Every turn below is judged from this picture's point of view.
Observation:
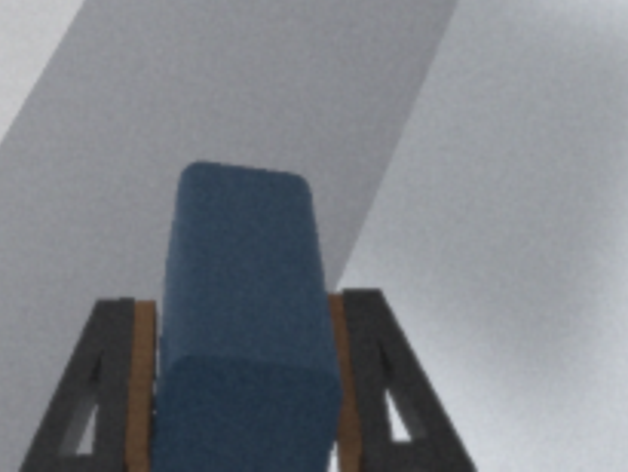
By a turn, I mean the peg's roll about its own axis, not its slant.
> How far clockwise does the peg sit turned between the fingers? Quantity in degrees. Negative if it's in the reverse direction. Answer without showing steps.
+11
